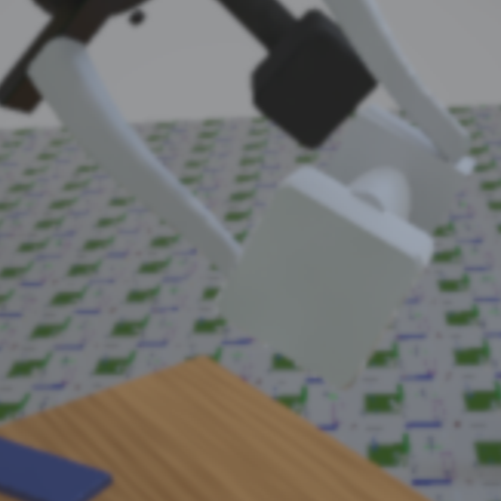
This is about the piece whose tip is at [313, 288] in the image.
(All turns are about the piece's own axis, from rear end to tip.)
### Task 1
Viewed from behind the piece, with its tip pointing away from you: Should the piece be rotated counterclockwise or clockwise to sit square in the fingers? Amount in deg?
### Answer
14.6 degrees counterclockwise

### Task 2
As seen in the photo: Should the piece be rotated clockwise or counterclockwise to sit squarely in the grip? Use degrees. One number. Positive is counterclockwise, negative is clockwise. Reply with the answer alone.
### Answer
-14.6
